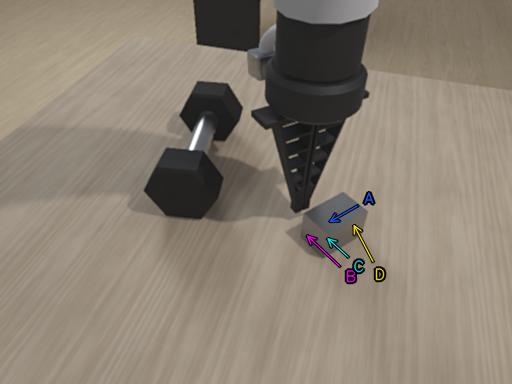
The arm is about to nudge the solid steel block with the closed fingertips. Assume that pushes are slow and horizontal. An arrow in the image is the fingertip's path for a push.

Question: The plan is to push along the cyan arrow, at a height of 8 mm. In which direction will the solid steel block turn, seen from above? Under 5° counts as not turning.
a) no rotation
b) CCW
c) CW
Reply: c
